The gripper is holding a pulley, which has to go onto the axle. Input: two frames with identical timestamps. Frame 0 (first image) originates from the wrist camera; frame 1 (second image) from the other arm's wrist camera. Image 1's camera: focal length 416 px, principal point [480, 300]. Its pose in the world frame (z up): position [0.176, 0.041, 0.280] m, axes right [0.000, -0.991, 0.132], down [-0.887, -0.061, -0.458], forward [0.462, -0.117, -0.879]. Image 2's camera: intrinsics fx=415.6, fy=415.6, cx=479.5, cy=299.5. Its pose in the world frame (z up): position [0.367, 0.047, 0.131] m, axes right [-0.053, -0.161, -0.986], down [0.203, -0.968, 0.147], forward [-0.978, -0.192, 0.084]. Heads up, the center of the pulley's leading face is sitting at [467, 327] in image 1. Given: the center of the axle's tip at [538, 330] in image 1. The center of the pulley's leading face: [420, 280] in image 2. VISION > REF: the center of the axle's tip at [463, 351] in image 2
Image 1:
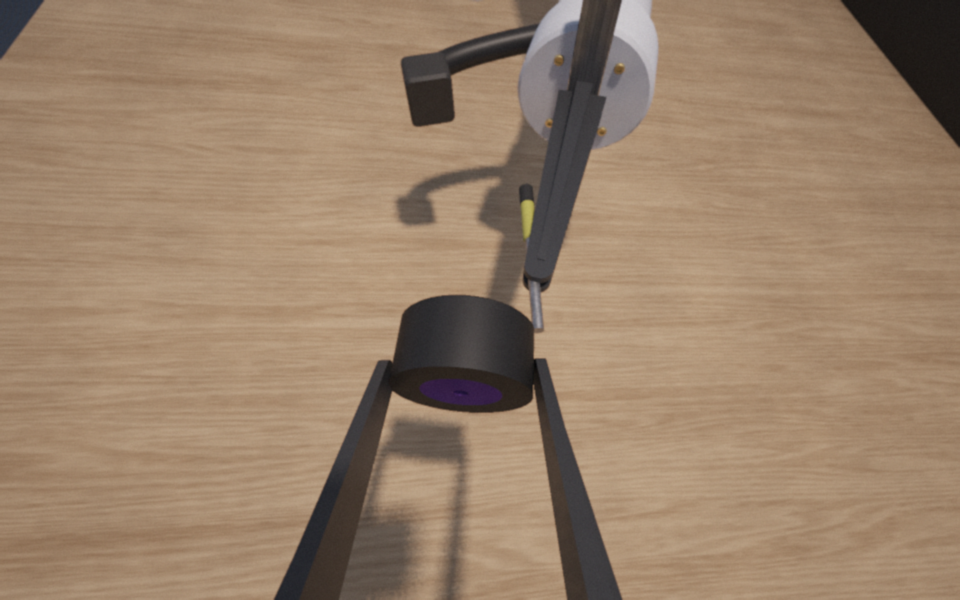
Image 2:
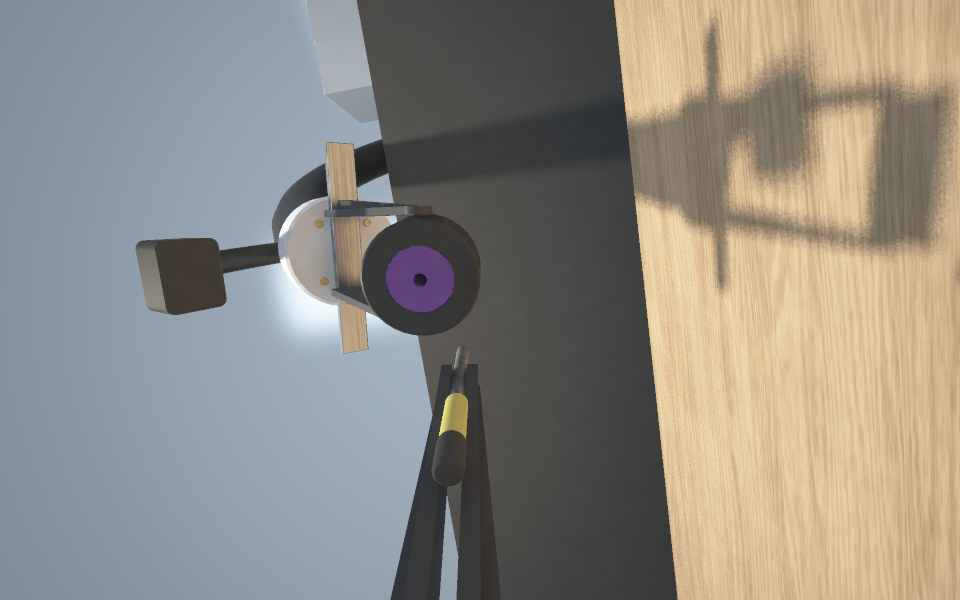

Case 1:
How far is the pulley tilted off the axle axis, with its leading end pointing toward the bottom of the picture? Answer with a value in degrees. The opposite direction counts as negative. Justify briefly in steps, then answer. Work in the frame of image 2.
Leading end at [420, 280]
20 mm back along its center line: [427, 267]
If it were straight, that would be at [427, 272]
The difference has a component of 4.5 px toward the top of the picture
At about 2.57 px/mm, that's 4.5 / 2.57 = 1.8 mm
Its rear end leans asin(1.8 / 20) = 5° that way, so its leading end points toward the bottom of the picture
Answer: 5
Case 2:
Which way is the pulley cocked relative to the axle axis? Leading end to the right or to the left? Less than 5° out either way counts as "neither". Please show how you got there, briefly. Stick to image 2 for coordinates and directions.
Leading end at [420, 280]
20 mm back along its center line: [427, 267]
If it were straight, that would be at [427, 272]
The difference has a component of 0.3 px to the right
At about 2.58 px/mm, that's 0.3 / 2.58 = 0.1 mm
Its rear end leans asin(0.1 / 20) = 0° that way
Answer: neither
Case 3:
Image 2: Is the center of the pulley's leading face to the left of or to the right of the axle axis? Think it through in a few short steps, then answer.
Leading end at [420, 280], axle at [463, 351]
Gap along the axis ≈ 5.6 mm
Pushed straight on, it lands at [417, 282]
Its miss has a component of 44.3 px to the left
Scale that way ≈ 3.0 px/mm
Offset = 44.3 / 3.0 = 14.8 mm
Answer: Left
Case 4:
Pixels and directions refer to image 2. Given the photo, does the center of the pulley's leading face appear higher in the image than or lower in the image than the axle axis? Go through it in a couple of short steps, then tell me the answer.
Leading end at [420, 280], axle at [463, 351]
Gap along the axis ≈ 5.6 mm
Pushed straight on, it lands at [417, 282]
Its miss has a component of 68.8 px toward the top of the picture
Scale that way ≈ 2.92 px/mm
Offset = 68.8 / 2.92 = 23.6 mm
Answer: Higher
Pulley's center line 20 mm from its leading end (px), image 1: [461, 389]
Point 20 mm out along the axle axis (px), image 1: [543, 386]
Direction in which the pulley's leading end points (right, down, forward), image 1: [0.08, -0.86, 0.50]
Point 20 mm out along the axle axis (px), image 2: [465, 335]
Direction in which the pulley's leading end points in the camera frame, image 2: [-0.01, 0.28, -0.96]
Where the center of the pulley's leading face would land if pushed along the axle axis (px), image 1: [467, 311]
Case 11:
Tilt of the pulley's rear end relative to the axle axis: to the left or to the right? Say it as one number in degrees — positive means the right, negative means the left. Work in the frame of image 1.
-5
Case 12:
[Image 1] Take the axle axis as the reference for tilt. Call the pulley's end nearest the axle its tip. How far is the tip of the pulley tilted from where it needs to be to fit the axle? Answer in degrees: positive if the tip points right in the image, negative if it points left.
+5°
